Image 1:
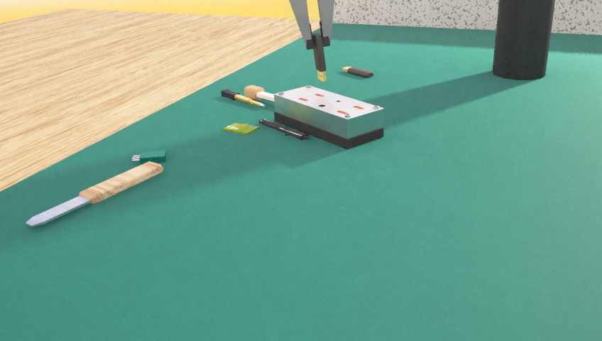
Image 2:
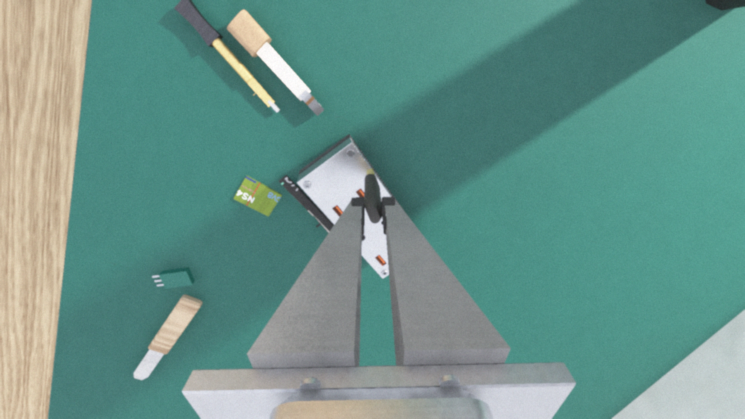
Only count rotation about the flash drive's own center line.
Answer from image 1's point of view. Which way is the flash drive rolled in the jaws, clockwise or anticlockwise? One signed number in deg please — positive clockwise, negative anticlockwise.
-18
